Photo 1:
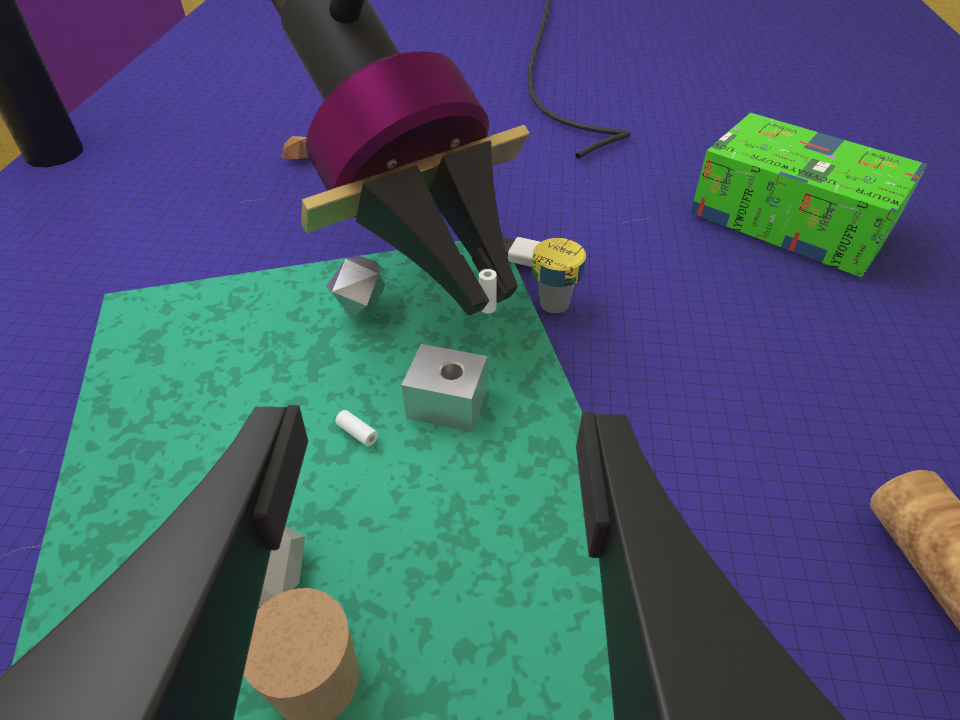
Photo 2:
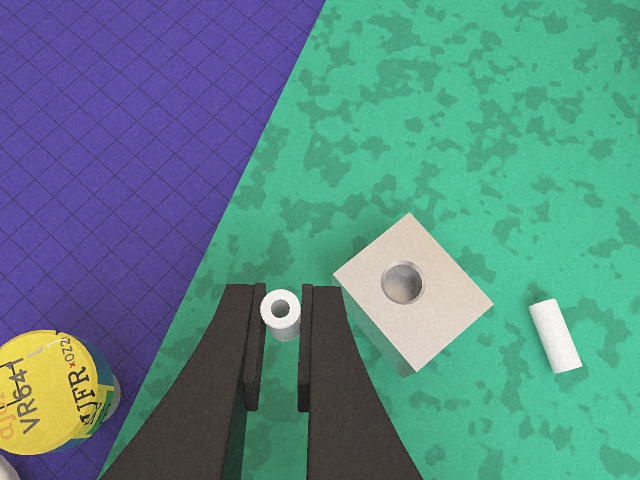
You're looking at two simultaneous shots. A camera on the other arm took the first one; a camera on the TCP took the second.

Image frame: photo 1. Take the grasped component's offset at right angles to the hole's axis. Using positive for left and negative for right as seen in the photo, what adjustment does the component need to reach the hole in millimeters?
+17.9 mm

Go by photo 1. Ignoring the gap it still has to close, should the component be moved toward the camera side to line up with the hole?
Yes

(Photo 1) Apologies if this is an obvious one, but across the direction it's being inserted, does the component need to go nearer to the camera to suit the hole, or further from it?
nearer

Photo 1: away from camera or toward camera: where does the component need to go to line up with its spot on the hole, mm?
toward camera, 27.9 mm
